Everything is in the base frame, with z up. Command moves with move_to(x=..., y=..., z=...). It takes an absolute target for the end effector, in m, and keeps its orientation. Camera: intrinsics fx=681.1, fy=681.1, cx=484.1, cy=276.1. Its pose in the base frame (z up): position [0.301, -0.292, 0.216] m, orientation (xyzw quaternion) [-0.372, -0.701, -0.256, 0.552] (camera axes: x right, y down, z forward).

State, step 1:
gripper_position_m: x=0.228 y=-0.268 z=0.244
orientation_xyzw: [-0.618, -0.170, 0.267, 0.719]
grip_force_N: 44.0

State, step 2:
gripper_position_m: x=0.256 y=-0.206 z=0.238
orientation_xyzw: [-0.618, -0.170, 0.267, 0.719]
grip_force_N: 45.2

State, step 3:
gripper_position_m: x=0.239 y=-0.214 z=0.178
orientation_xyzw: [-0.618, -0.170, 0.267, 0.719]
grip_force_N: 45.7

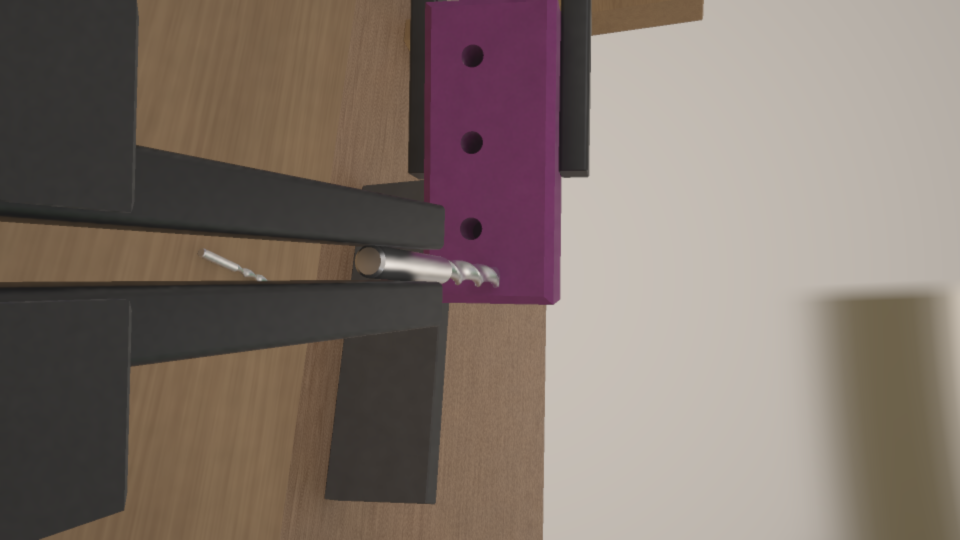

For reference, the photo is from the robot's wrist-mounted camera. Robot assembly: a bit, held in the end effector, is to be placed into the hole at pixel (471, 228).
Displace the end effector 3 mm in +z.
move_to(x=0.239, y=-0.214, z=0.181)
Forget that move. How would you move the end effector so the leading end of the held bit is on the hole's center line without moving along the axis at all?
move_to(x=0.231, y=-0.221, z=0.173)
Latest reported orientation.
[-0.618, -0.170, 0.267, 0.719]
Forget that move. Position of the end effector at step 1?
x=0.228 y=-0.268 z=0.244
